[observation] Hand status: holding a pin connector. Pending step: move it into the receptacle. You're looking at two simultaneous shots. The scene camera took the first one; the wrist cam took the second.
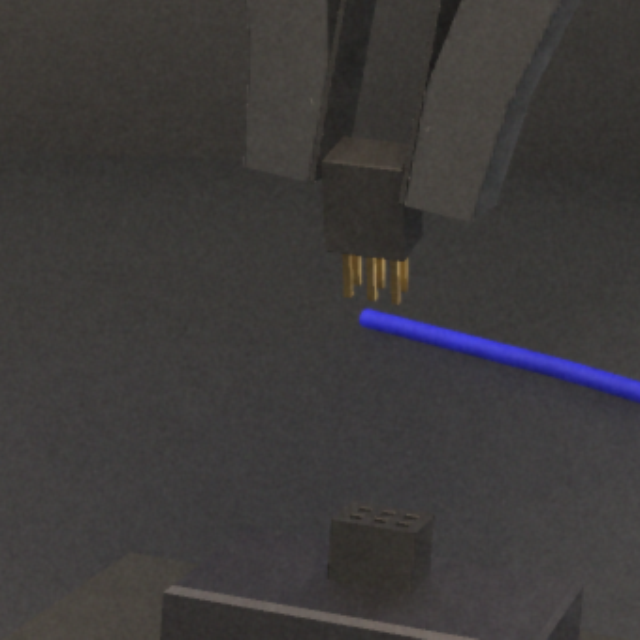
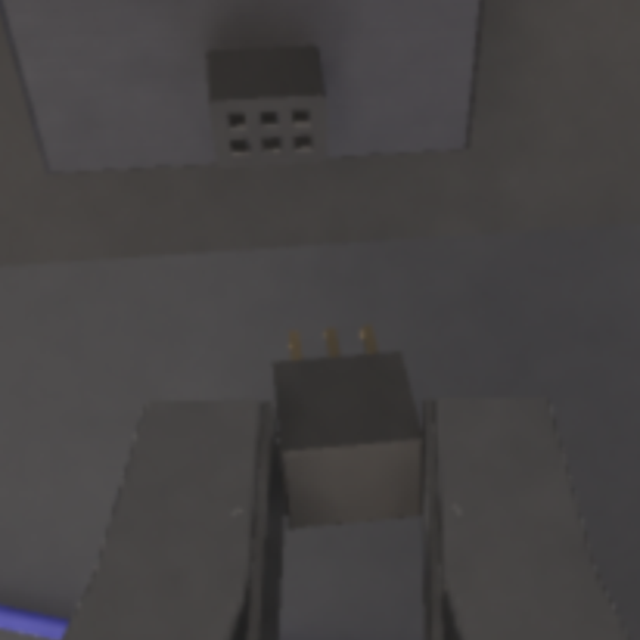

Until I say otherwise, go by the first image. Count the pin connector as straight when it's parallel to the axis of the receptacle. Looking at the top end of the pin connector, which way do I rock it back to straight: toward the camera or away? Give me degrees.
Away from the camera, 18°
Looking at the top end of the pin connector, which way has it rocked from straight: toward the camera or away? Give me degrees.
Toward the camera, 18°
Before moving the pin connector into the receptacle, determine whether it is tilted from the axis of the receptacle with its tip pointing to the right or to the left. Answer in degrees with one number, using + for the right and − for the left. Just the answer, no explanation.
5
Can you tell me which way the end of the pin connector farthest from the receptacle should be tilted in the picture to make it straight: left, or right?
Right
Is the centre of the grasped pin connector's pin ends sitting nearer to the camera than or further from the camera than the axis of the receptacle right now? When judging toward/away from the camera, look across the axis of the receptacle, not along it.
further
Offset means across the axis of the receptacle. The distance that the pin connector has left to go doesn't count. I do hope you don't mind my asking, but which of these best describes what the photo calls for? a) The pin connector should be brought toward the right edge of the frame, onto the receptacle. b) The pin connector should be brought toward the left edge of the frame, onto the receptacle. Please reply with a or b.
a
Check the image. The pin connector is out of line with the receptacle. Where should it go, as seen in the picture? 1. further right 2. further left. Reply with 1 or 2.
1
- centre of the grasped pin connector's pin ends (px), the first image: (376,292)
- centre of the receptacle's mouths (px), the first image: (383,516)
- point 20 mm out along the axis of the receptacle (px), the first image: (394,378)
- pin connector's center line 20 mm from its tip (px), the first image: (371,165)
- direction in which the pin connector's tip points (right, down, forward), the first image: [-0.01, 0.91, 0.41]
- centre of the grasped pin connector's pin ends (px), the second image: (331,348)
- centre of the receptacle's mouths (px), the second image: (270,132)
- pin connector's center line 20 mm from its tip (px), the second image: (352,472)
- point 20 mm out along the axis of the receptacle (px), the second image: (284,262)
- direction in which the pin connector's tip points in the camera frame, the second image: [-0.15, -0.60, 0.78]
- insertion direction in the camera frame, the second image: [-0.15, -0.83, 0.54]
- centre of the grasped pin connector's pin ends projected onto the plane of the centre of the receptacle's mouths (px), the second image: (302,131)
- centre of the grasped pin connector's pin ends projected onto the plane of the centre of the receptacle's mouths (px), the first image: (359,512)
